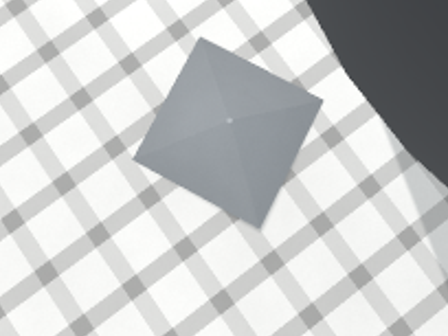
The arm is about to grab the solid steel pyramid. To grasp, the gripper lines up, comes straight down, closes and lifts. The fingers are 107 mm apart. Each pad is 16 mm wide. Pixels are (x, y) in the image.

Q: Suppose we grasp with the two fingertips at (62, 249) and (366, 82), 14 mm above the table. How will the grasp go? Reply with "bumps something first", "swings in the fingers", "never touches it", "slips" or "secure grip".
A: slips
